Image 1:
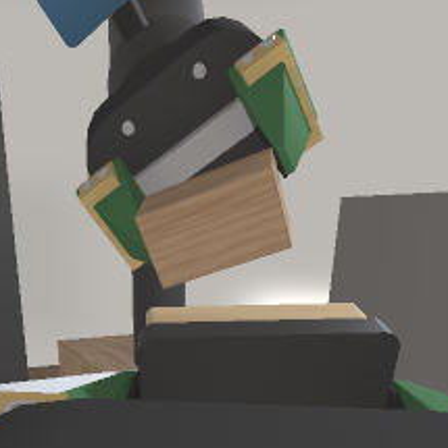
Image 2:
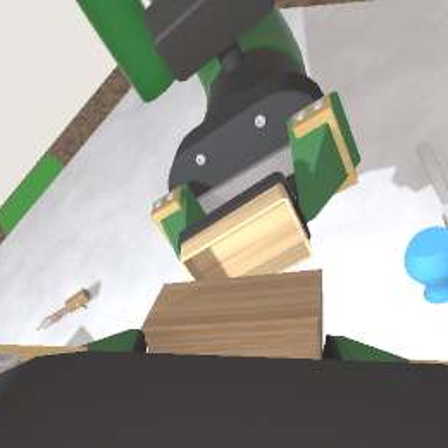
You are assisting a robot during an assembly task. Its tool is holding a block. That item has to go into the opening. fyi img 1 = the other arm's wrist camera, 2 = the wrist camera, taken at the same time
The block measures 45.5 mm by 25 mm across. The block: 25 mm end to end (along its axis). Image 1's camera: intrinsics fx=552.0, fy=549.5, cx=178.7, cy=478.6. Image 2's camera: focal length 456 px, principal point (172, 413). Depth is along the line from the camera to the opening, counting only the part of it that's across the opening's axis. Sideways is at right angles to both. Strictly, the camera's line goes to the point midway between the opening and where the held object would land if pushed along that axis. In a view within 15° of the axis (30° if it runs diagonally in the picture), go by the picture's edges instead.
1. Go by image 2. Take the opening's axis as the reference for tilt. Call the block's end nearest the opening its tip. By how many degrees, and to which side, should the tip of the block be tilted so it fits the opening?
12° to the left

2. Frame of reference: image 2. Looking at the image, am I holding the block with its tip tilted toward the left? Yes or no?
No

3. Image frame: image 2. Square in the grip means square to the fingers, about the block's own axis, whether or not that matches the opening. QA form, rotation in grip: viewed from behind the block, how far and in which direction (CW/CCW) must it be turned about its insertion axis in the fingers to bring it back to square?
12° CW

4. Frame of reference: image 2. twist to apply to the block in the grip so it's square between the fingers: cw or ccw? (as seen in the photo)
cw

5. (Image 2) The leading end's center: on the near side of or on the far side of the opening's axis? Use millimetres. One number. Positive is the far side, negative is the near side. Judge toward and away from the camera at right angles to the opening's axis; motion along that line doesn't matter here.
-17.7

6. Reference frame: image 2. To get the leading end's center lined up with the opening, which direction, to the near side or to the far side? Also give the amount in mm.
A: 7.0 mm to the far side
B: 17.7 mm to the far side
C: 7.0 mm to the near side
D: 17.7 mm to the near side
B

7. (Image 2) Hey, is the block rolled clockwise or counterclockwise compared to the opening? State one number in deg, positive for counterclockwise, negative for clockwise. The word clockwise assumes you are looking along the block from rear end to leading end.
-20

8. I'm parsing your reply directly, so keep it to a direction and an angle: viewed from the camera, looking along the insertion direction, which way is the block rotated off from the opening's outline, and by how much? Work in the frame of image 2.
clockwise 20°
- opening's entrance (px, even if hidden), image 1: (248, 363)
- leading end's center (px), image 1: (213, 233)
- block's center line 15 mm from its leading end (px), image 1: (216, 218)
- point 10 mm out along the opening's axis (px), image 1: (243, 348)
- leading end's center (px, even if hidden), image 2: (244, 313)
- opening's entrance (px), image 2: (245, 258)
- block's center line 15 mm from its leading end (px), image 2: (236, 342)
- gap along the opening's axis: 63.9 mm
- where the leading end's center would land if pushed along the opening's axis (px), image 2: (232, 219)
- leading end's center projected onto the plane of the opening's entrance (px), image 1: (238, 292)

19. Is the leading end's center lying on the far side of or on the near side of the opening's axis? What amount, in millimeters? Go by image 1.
17.5 mm to the near side

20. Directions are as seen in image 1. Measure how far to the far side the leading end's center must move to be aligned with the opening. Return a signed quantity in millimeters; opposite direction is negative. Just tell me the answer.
17.5
